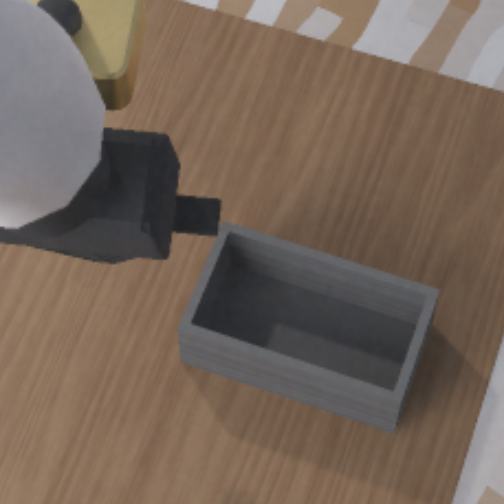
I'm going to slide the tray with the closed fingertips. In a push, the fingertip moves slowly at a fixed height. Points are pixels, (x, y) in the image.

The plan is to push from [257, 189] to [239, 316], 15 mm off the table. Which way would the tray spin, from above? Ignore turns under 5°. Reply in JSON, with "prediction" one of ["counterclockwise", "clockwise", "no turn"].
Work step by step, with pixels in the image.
In the image, it goes mostly down.
The center of mass is at [307, 330].
The push's line passes left of the center of mass.
Pushing down, left of the center of mass, turns it counterclockwise.
Answer: {"prediction": "counterclockwise"}
